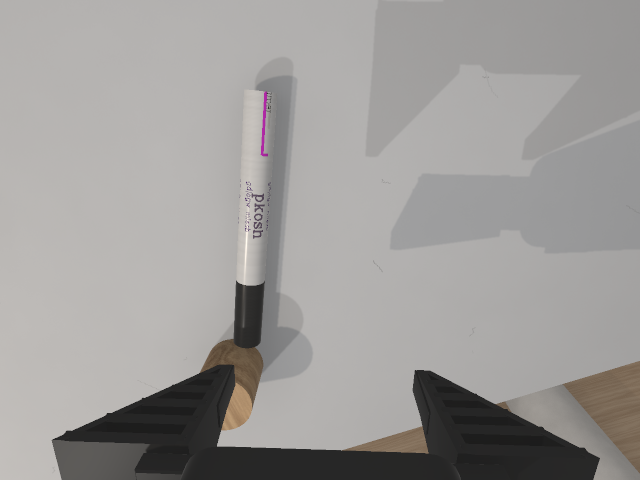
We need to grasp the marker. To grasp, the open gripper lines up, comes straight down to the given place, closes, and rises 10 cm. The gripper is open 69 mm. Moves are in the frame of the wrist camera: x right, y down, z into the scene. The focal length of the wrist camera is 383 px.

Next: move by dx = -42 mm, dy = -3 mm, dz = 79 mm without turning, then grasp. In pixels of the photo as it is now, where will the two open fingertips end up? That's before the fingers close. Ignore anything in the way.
[192, 322] and [308, 325]

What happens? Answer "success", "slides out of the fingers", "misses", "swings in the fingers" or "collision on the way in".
success

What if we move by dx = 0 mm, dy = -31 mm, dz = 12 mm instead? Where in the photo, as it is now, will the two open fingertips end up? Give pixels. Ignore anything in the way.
[241, 291] and [406, 295]

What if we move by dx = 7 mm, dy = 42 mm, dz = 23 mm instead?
[261, 449] and [415, 454]
